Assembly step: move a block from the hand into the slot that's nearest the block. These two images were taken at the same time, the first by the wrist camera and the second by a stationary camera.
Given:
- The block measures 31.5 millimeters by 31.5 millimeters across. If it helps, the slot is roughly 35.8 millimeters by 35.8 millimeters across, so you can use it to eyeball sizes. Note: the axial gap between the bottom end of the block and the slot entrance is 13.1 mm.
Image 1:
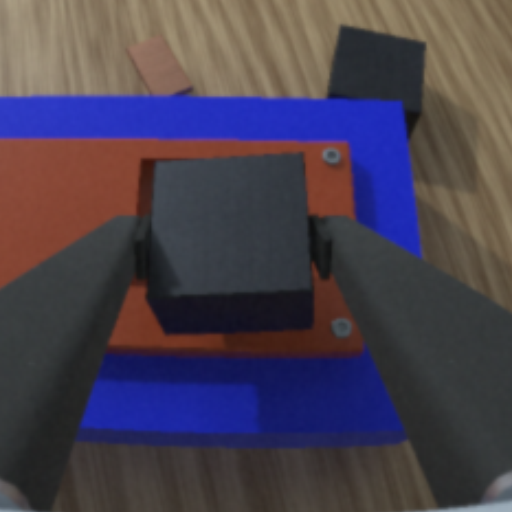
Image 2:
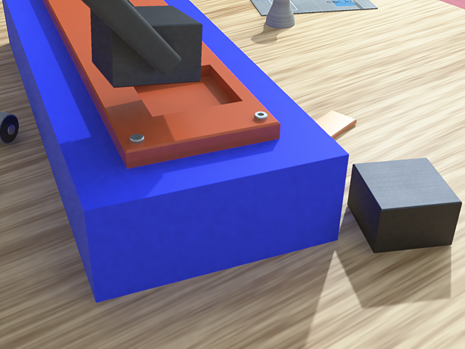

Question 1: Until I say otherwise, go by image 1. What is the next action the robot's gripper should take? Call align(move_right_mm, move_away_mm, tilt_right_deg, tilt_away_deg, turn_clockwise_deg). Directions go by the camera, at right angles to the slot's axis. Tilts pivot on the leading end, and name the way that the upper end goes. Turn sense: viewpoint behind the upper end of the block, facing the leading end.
align(-7.6, 17.3, 7, -5, 1)
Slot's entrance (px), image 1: [206, 220]
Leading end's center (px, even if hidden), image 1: [238, 267]
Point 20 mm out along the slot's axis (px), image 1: [205, 183]
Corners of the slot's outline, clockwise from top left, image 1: [140, 157], [276, 159], [279, 289], [130, 286]
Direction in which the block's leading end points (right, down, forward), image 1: [0.12, 0.54, 0.83]
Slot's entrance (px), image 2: [183, 88]
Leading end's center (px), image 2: [144, 72]
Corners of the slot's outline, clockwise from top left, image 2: [127, 76], [210, 64], [243, 101], [152, 116]
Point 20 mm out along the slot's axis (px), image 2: [182, 40]
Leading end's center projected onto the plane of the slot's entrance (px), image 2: [146, 104]
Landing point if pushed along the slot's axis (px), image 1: [237, 286]
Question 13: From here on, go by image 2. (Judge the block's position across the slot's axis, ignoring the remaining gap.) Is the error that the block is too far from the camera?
No
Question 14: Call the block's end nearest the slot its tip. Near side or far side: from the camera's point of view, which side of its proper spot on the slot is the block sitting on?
Near side
